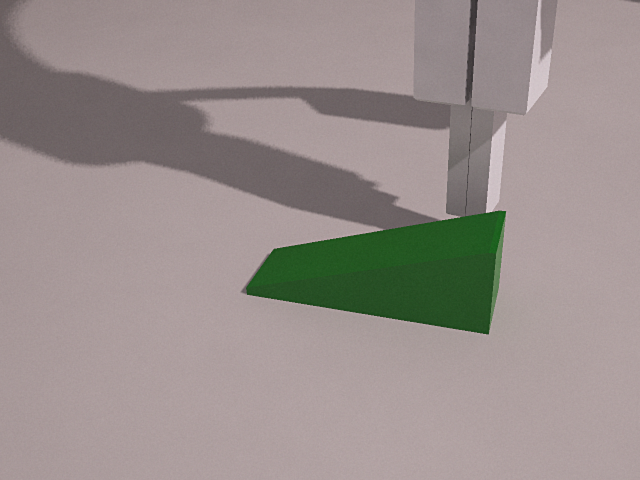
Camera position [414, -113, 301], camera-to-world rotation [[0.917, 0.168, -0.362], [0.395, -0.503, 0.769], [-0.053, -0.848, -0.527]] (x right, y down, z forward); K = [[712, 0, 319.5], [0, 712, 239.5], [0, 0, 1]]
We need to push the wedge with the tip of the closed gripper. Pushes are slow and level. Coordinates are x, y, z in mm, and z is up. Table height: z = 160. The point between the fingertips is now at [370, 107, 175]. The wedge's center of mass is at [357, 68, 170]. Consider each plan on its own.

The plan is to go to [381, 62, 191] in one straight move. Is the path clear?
No.

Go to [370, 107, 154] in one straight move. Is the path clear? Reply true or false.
false

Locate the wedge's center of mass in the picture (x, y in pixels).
[404, 271]

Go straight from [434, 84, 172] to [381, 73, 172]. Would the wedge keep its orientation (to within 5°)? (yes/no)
yes

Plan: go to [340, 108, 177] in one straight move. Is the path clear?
Yes

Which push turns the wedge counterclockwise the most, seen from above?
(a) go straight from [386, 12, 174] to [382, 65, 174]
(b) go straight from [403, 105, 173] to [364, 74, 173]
(a)
